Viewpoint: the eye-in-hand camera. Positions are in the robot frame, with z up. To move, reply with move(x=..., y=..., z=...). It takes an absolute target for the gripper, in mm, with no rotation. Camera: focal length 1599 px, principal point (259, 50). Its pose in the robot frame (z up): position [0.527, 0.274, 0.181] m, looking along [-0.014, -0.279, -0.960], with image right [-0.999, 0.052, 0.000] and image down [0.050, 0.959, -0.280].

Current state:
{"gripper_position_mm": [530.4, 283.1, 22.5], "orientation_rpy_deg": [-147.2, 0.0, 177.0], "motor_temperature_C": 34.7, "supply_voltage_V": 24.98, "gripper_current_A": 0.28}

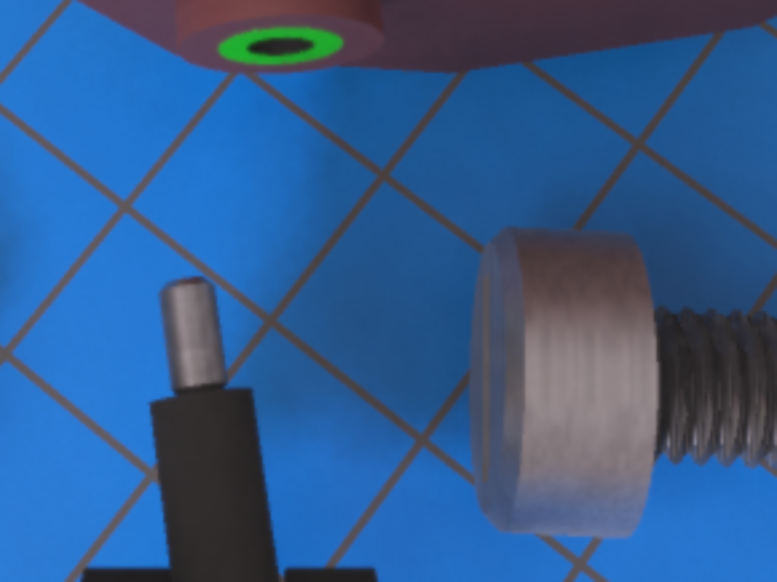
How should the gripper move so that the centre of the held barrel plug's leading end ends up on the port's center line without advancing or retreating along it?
move(x=520.4, y=283.1, z=38.7)
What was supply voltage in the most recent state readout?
24.98 V
